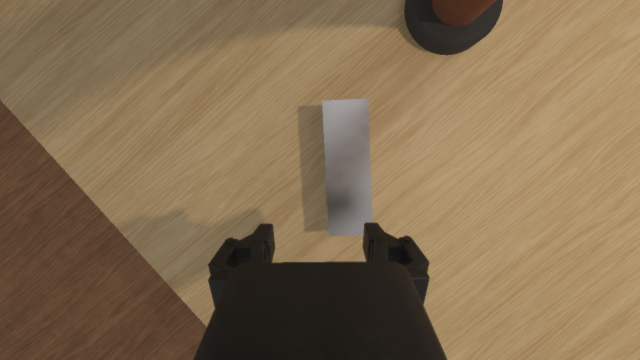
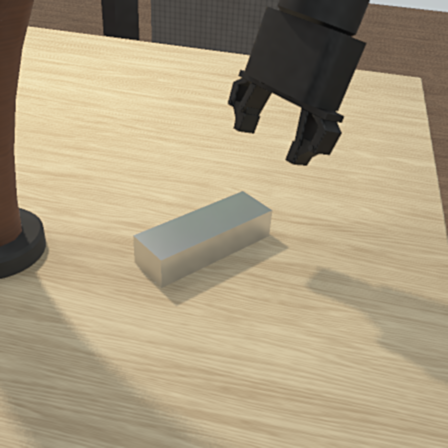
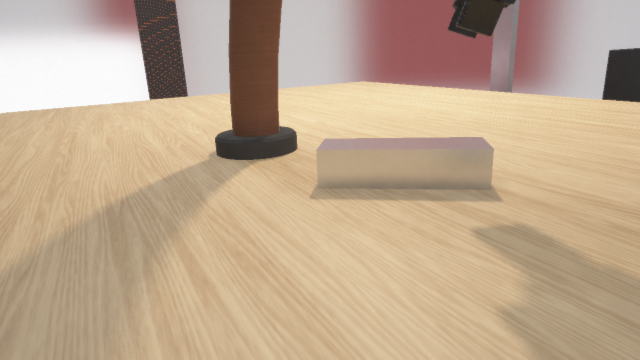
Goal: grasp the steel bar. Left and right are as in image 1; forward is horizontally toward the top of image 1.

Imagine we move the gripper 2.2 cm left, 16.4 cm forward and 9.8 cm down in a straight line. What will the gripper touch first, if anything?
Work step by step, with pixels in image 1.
Path of the gripper's tip: (318, 235) to (295, 44)
Height above the table: 11.0 cm to 1.2 cm
Nothing is in the way.
Answer: Nothing
